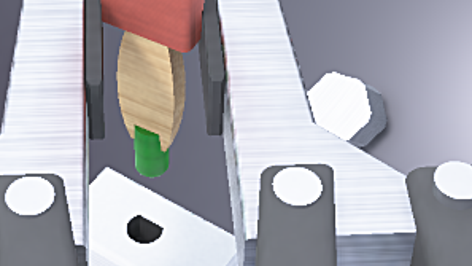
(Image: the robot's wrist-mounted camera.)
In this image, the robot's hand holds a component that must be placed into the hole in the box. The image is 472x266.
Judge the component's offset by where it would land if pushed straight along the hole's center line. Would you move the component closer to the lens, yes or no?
Yes
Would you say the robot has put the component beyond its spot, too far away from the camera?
Yes
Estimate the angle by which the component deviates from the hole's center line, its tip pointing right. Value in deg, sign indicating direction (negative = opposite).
0
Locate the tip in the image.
[151, 164]
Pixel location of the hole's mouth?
[144, 228]
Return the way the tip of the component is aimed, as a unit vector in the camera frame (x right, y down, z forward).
[0.01, 0.78, 0.62]
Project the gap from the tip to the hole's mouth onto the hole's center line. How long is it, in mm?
11.4 mm
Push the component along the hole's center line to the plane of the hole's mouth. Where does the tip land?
[152, 222]
